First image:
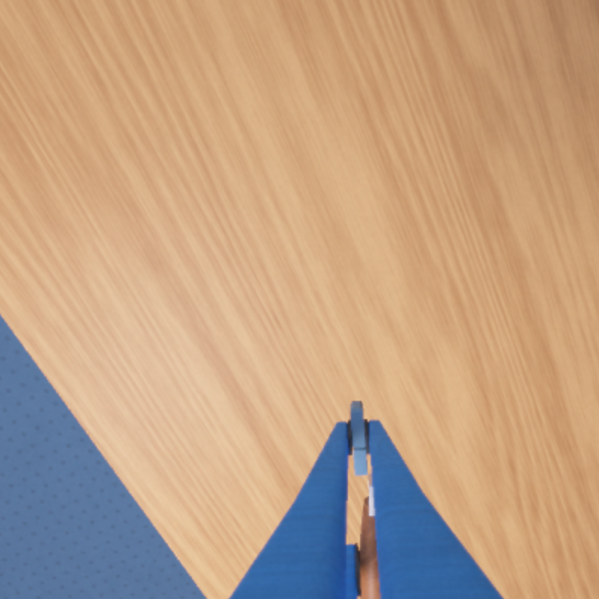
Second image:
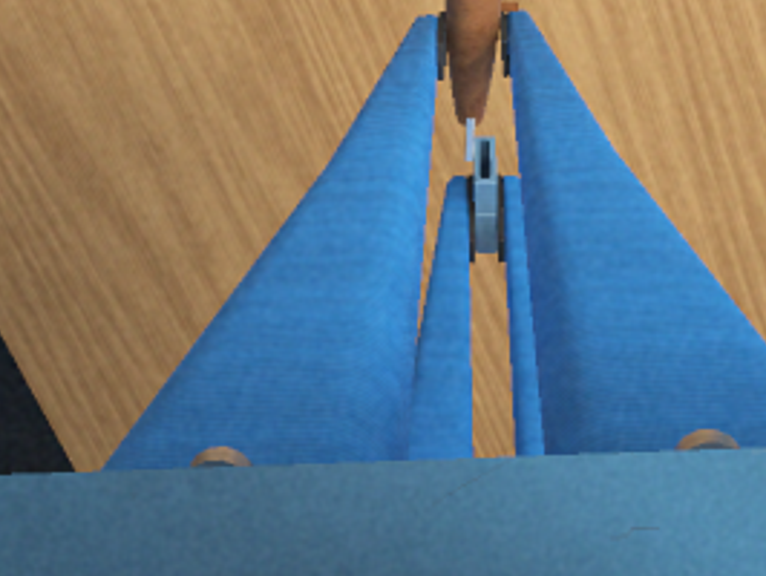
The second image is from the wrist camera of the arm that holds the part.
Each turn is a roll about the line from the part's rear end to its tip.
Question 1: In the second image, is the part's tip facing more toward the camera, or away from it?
away
